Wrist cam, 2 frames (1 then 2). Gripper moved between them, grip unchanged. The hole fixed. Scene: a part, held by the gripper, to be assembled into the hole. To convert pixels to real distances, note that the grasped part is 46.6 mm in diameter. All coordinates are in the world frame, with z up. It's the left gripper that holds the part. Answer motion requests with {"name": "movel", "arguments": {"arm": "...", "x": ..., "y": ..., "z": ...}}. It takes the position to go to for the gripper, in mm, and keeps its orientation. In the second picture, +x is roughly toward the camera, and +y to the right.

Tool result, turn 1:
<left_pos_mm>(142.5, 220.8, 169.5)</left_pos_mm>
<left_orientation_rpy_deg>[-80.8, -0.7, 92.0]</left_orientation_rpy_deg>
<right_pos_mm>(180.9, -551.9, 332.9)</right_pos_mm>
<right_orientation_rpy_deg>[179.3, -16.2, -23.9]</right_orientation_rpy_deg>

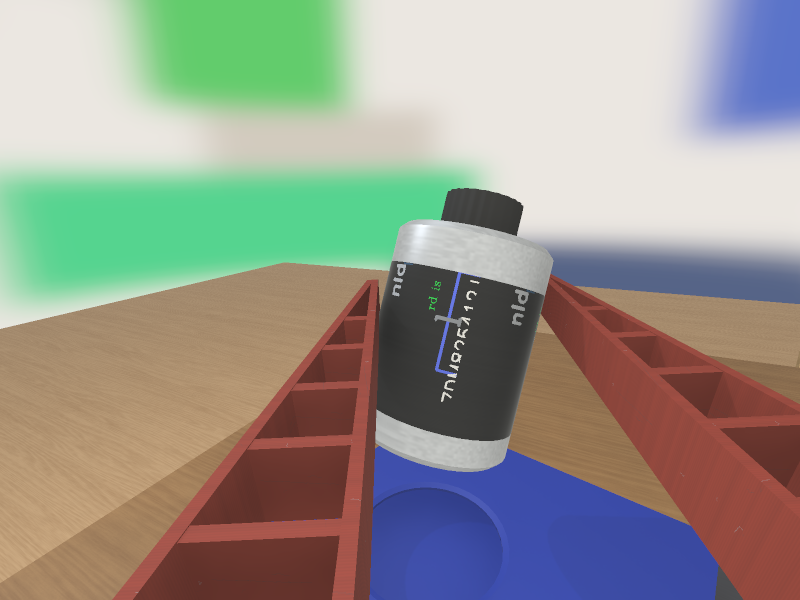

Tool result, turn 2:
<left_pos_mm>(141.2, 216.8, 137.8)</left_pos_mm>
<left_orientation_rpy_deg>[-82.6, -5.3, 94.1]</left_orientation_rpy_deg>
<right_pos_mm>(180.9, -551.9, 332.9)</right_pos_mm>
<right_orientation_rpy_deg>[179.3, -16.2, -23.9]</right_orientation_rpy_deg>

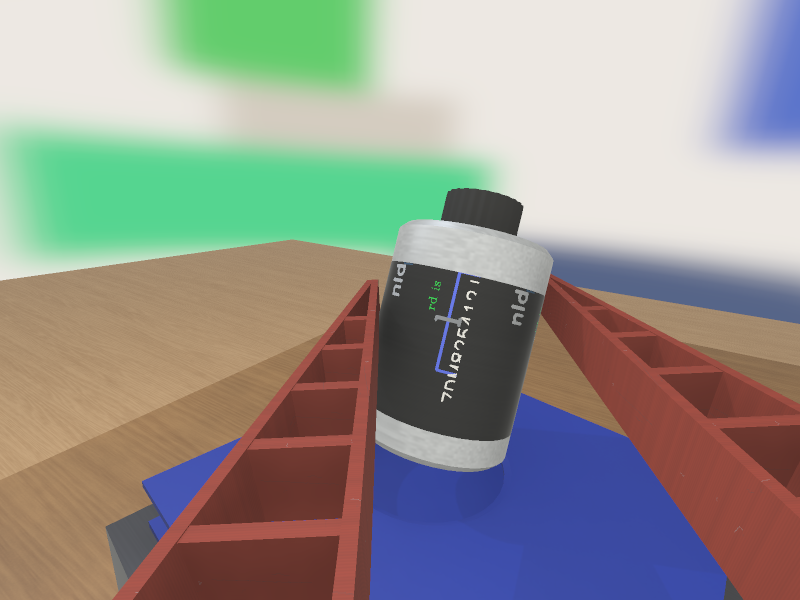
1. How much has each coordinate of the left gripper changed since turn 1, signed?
(-1.3, -4.0, -31.7)
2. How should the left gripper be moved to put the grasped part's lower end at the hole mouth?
{"name": "movel", "arguments": {"arm": "left", "x": 139.5, "y": 216.7, "z": 129.4}}
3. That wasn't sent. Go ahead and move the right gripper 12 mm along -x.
{"name": "movel", "arguments": {"arm": "right", "x": 168.9, "y": -551.9, "z": 332.9}}
